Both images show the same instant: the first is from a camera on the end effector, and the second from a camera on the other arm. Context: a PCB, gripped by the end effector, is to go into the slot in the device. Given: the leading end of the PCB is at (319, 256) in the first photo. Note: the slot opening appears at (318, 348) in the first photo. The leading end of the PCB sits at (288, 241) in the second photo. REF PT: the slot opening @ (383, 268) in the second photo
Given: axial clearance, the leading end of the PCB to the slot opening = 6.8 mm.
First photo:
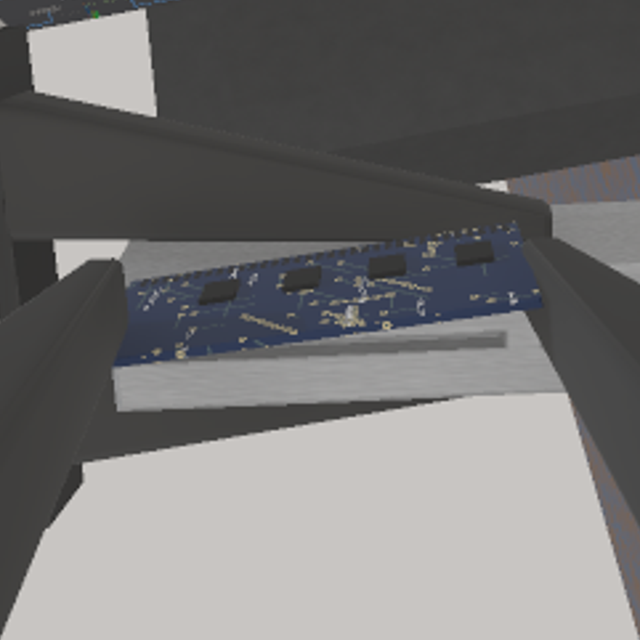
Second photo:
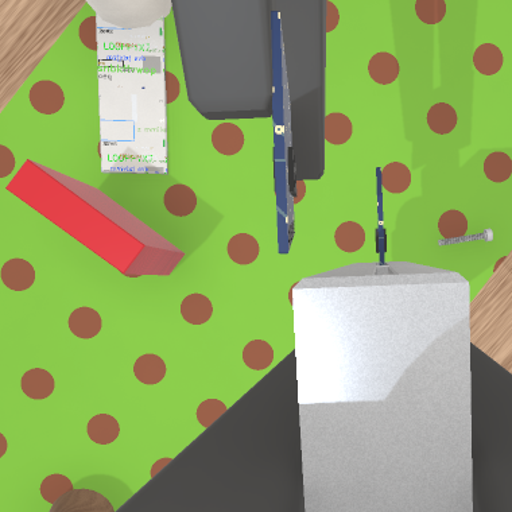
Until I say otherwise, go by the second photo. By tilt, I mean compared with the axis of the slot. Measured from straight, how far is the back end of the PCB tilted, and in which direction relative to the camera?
5°, toward the camera
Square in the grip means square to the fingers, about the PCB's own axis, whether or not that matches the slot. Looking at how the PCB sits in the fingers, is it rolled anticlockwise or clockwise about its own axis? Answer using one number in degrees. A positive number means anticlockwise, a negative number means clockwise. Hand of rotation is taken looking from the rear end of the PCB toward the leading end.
+8
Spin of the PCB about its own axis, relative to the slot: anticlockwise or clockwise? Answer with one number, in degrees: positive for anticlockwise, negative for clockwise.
+8
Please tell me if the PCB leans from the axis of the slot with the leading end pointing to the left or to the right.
Left
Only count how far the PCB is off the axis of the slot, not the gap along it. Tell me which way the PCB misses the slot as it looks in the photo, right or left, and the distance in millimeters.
Left, 20.3 millimeters
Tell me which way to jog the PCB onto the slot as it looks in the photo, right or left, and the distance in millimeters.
Right, 20.3 millimeters
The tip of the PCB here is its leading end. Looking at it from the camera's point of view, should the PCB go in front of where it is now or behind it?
front
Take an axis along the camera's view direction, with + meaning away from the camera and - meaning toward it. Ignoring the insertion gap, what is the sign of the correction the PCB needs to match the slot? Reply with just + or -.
-
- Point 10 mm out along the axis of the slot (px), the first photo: (318, 370)
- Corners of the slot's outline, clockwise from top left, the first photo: (131, 348), (506, 332), (506, 348), (132, 365)
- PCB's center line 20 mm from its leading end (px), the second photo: (285, 145)
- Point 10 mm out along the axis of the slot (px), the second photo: (381, 222)
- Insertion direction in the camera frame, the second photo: [0.04, 0.99, 0.13]
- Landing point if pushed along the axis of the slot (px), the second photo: (290, 272)
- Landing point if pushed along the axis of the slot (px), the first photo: (318, 244)
